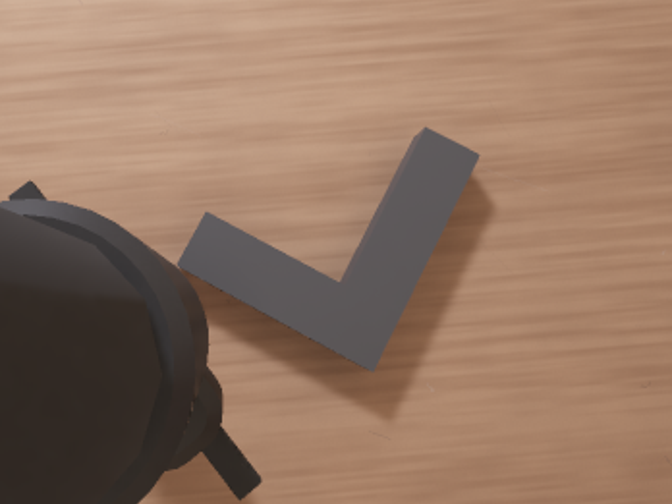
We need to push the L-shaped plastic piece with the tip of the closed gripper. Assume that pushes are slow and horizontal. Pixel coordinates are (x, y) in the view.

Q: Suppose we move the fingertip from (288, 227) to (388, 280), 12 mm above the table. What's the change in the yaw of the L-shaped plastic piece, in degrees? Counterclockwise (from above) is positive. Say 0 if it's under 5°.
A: 0

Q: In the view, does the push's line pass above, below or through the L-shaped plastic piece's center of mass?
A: Through it

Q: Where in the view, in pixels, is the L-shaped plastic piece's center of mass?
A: (342, 258)

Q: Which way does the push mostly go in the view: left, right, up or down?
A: right
